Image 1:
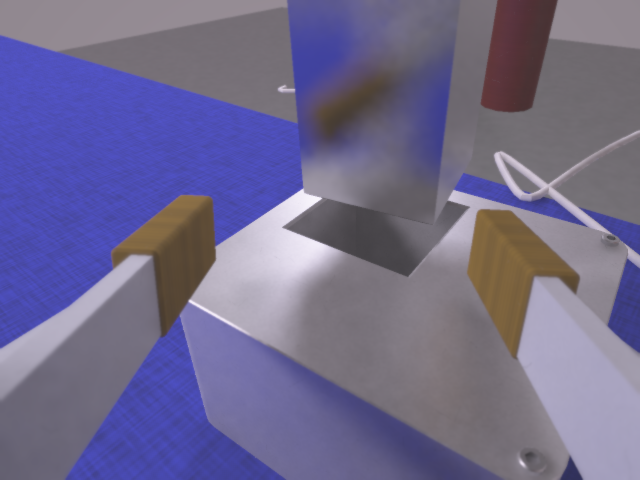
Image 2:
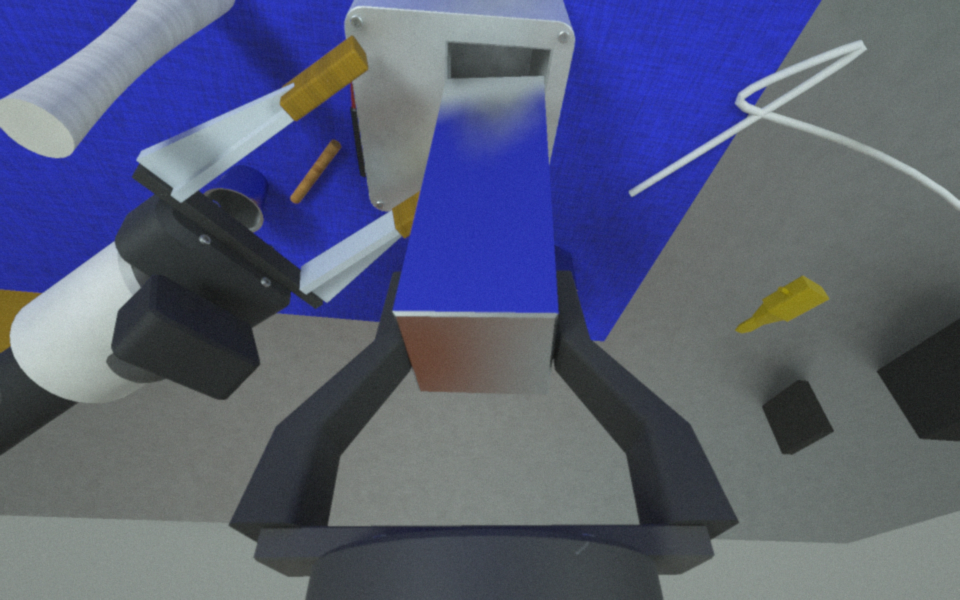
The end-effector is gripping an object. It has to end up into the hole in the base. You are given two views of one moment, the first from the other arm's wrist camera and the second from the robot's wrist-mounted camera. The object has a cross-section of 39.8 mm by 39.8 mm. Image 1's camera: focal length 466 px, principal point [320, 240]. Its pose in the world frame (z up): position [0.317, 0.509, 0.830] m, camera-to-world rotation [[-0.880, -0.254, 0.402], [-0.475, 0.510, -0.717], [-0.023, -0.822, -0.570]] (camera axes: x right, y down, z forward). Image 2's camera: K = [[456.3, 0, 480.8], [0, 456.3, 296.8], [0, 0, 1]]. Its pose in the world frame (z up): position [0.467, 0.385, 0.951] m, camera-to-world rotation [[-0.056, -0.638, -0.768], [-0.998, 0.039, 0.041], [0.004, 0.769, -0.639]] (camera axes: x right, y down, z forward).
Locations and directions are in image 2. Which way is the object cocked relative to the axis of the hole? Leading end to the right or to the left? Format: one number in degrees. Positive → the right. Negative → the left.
4

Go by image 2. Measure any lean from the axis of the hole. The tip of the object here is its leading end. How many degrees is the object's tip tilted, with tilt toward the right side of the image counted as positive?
4°
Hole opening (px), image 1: [378, 216]
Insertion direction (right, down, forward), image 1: [0.02, 0.82, 0.57]
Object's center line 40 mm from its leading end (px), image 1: [396, 43]

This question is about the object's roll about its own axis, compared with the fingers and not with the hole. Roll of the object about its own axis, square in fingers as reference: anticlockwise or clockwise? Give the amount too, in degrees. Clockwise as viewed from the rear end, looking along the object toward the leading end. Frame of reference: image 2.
Anticlockwise, 3°
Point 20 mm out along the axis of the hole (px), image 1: [381, 162]

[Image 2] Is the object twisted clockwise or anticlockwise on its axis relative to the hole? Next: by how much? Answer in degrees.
Anticlockwise, 7°
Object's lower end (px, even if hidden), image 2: [496, 122]
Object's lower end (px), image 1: [390, 177]
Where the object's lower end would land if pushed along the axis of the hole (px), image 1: [387, 219]
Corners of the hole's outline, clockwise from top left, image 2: [447, 43], [551, 50], [534, 143], [446, 138]
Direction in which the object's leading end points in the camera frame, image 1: [0.05, 0.79, 0.61]
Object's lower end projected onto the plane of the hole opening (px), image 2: [495, 104]
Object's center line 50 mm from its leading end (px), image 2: [491, 192]
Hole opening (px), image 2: [494, 97]

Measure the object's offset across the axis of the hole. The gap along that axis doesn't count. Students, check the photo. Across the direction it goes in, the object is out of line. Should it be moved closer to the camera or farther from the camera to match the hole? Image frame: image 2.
Closer
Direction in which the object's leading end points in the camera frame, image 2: [0.06, -0.77, 0.64]
